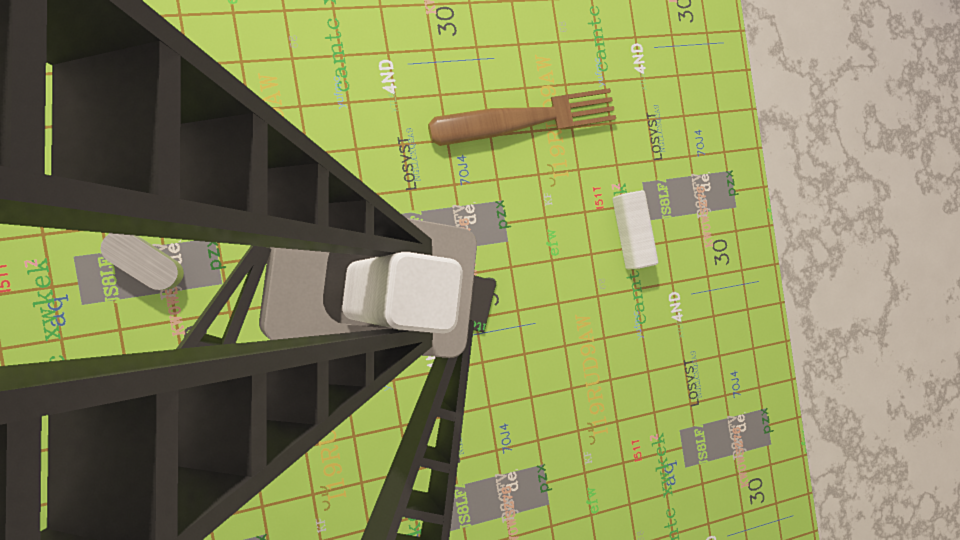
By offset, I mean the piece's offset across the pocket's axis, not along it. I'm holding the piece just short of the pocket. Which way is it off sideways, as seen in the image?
Right.

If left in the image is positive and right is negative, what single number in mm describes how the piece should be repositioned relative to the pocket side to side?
+0.7 mm

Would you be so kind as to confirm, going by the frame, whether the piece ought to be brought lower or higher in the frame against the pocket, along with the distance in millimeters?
Higher, 2.5 mm

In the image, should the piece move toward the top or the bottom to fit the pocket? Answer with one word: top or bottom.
top

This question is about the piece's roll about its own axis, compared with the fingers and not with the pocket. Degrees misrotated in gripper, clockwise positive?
+6.9°
